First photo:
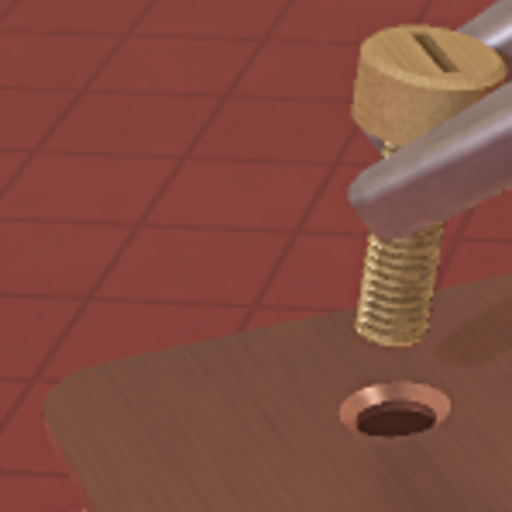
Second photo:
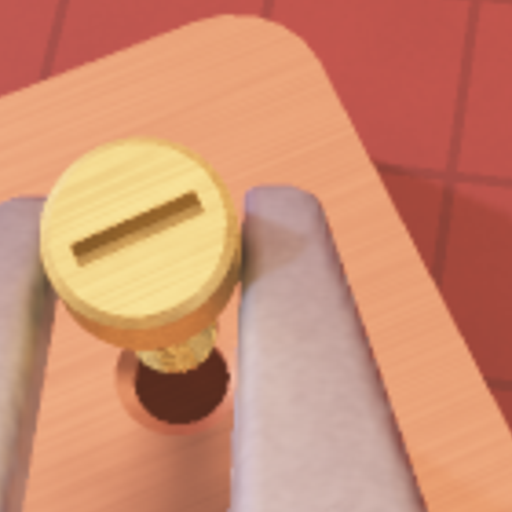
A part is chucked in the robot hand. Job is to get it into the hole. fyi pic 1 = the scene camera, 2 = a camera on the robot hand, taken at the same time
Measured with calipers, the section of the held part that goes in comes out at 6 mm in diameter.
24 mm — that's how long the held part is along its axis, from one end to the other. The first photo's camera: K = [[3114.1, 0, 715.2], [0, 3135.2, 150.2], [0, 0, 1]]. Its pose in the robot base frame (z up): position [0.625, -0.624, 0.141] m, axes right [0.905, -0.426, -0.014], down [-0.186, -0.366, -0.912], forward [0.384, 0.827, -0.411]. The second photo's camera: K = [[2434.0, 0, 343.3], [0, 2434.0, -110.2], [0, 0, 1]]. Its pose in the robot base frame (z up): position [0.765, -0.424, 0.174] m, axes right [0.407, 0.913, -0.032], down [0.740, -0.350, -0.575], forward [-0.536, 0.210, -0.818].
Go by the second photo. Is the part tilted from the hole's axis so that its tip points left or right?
right
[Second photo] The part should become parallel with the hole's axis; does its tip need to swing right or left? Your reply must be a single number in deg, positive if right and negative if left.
-2
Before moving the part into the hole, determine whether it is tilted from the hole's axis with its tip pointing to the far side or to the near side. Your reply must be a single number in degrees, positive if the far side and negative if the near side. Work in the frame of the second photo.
11
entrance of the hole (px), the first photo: [395, 409]
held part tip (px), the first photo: [390, 330]
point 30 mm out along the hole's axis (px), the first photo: [373, 68]
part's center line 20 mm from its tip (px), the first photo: [426, 104]
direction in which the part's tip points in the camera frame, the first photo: [-0.18, 0.90, 0.39]
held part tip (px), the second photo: [174, 330]
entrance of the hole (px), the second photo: [180, 373]
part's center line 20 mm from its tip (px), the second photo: [144, 249]
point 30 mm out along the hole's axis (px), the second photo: [136, 163]
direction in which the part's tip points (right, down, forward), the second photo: [0.02, 0.40, 0.91]
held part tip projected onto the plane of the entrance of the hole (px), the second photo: [183, 374]
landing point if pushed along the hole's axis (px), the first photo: [395, 408]
